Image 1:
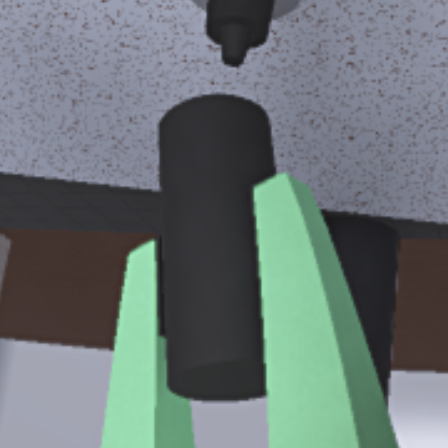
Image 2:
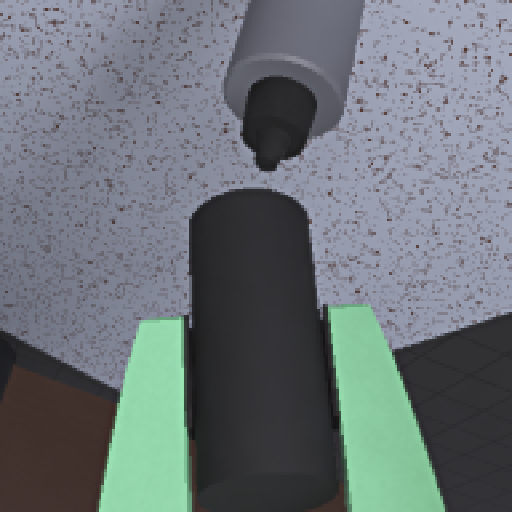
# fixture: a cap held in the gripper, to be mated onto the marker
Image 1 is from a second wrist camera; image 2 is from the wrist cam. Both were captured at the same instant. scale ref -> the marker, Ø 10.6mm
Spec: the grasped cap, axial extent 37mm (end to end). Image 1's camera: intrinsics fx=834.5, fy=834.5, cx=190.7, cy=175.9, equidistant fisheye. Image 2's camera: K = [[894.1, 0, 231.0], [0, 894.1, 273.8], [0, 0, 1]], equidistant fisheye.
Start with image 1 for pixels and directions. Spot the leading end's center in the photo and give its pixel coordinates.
(214, 127)

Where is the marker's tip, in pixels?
(232, 61)

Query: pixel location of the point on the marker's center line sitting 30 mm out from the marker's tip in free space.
(205, 256)

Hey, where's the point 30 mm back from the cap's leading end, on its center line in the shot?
(229, 327)

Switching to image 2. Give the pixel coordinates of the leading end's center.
(248, 223)

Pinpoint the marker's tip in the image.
(266, 165)

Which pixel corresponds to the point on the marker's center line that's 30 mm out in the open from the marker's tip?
(217, 353)

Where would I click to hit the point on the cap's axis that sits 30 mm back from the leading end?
(264, 437)

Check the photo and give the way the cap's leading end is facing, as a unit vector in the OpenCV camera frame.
[-0.05, -0.84, 0.54]

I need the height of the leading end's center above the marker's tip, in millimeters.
11.6 mm

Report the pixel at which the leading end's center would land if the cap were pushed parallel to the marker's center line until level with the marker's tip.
(266, 156)

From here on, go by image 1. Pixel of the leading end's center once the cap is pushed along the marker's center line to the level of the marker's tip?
(224, 56)

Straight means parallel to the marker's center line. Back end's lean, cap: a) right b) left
a

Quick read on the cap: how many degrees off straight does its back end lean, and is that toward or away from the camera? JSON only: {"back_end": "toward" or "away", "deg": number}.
{"back_end": "toward", "deg": 12}

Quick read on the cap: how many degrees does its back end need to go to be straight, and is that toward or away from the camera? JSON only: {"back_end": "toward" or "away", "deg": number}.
{"back_end": "away", "deg": 12}

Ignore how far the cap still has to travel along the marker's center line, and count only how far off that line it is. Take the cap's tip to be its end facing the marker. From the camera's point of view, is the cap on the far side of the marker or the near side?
The near side

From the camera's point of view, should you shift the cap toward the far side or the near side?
The far side

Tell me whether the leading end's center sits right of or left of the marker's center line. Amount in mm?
left, 1.3 mm

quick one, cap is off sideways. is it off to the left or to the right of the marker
to the left

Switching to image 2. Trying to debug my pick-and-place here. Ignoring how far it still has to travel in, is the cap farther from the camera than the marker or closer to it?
Closer

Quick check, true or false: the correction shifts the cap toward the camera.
False
